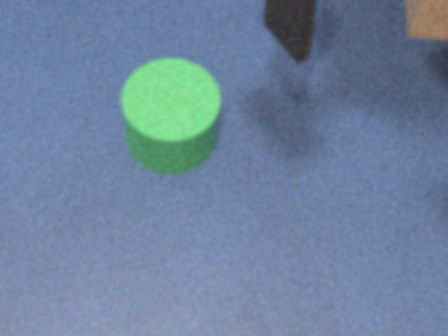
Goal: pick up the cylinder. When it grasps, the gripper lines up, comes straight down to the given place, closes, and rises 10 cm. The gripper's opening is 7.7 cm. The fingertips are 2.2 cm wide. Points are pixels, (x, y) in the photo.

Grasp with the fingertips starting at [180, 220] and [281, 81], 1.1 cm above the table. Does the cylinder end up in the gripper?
No.
